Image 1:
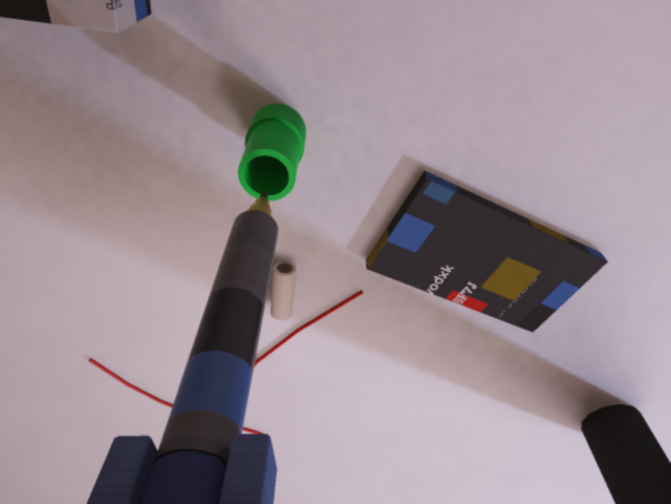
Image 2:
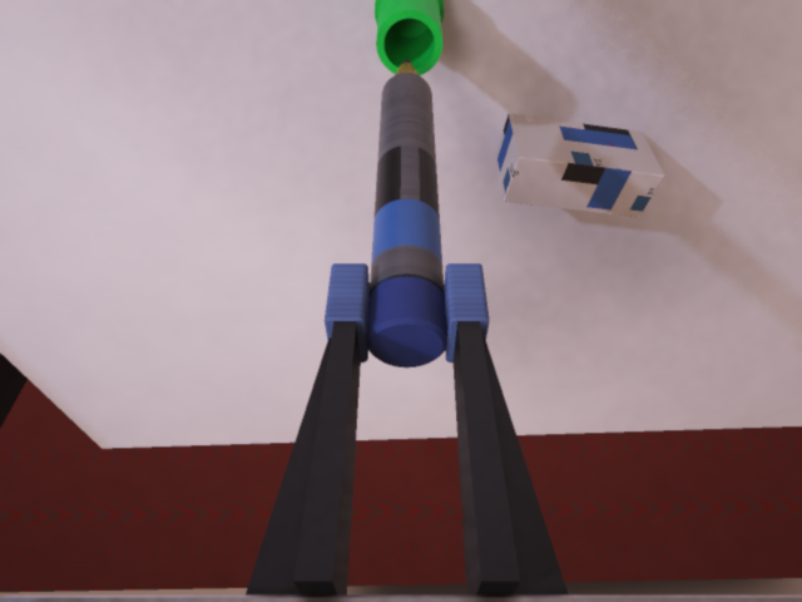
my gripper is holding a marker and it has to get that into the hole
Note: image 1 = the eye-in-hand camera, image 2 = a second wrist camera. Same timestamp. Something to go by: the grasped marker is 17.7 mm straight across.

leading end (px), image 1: [264, 193]
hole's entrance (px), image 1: [266, 176]
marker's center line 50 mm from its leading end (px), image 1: [246, 265]
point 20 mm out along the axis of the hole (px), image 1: [261, 198]
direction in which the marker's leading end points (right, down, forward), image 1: [-0.01, -0.60, 0.80]
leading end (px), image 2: [406, 60]
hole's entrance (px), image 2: [409, 45]
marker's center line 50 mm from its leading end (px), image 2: [406, 131]
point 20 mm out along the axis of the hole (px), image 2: [409, 68]
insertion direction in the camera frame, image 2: [0.00, -0.75, 0.67]
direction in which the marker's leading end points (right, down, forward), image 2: [0.00, -0.75, 0.67]
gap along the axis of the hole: 15.2 mm
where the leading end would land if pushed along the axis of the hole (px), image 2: [406, 43]
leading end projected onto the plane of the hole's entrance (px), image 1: [269, 177]

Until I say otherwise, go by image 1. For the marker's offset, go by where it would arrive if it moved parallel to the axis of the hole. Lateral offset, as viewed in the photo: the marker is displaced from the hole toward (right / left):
Right

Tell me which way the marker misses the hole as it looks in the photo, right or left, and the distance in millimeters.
Right, 1.1 millimeters
